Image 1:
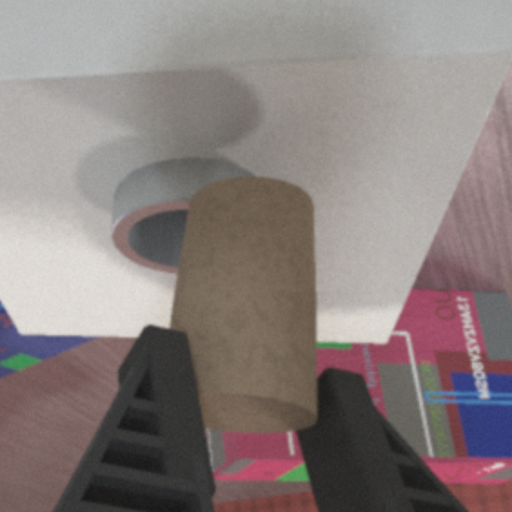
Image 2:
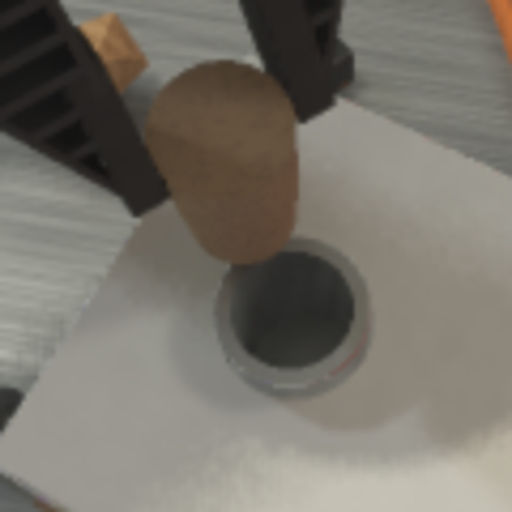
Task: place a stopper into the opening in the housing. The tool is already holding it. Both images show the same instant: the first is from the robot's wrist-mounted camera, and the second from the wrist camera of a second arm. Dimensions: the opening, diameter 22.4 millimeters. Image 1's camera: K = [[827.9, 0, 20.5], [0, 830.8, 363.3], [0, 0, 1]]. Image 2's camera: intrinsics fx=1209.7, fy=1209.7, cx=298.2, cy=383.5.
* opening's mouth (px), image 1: (187, 240)
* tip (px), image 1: (250, 207)
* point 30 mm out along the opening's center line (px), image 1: (178, 393)
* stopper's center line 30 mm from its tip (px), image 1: (237, 382)
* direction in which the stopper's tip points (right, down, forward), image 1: [0.14, -0.95, 0.28]
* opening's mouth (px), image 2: (291, 309)
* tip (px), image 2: (243, 213)
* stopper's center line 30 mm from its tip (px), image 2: (224, 143)
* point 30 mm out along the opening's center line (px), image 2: (274, 243)
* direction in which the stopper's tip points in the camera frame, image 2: [0.05, 0.23, 0.97]
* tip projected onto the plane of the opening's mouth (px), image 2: (245, 219)
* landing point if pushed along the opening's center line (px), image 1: (250, 192)
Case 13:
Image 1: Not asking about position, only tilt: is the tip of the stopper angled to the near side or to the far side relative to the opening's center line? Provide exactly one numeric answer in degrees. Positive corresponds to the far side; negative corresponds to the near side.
-3.0
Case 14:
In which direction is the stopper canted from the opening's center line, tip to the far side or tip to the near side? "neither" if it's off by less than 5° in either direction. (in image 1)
neither
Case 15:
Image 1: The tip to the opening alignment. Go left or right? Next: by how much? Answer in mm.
left, 10.4 mm
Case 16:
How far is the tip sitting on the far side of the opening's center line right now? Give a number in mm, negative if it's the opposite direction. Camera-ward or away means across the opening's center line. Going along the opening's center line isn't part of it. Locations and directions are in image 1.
-16.8
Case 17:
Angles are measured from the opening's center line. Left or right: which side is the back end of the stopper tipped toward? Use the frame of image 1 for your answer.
Left
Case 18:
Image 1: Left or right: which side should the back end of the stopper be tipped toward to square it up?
Right
